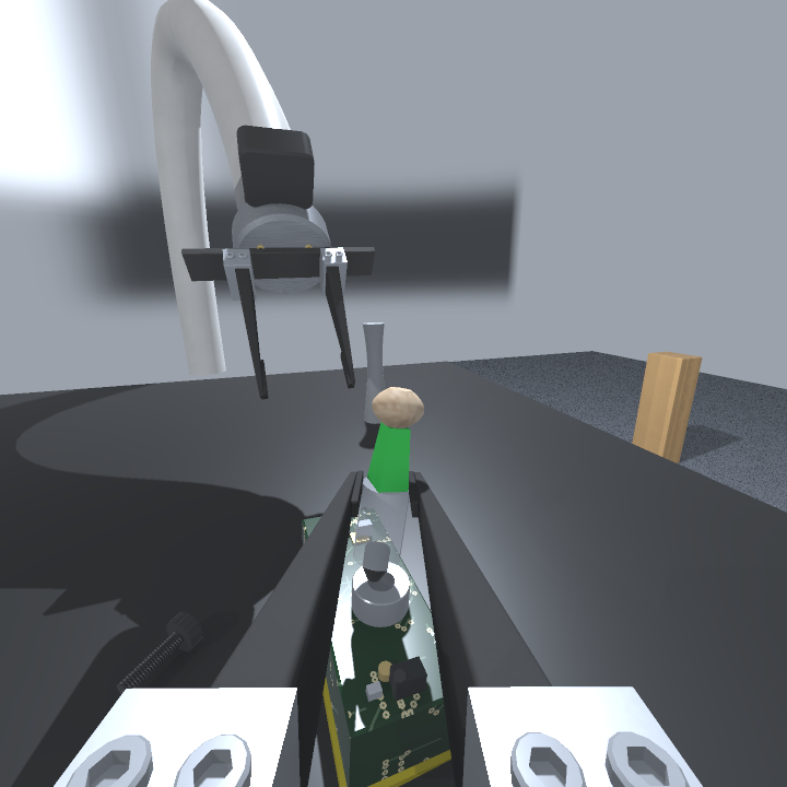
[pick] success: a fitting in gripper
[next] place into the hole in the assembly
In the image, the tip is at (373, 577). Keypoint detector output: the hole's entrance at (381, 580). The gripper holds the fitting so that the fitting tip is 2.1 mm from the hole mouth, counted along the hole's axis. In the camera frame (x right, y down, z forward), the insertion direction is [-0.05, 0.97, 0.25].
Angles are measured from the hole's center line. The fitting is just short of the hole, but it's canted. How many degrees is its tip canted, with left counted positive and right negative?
+5°
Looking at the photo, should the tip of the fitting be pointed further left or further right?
It should be pointed further right.
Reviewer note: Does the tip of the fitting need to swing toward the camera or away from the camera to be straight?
The tip needs to swing 6° away from the camera.
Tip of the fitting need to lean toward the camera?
No
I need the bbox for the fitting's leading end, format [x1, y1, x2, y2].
[366, 573, 380, 582]
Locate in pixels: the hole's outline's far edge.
(381, 570)
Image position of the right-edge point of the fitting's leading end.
(380, 578)
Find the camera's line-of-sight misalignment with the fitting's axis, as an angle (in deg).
55
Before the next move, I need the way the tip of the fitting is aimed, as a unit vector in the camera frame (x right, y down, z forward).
[-0.14, 0.98, 0.14]
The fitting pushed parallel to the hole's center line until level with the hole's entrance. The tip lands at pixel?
(373, 582)
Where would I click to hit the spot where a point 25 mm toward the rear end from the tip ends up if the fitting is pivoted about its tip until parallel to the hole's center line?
(376, 518)
